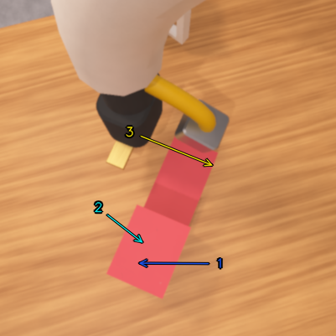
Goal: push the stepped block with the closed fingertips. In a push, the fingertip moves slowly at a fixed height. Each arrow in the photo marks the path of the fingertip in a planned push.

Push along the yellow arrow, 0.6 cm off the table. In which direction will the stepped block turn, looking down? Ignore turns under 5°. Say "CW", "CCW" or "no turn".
CW
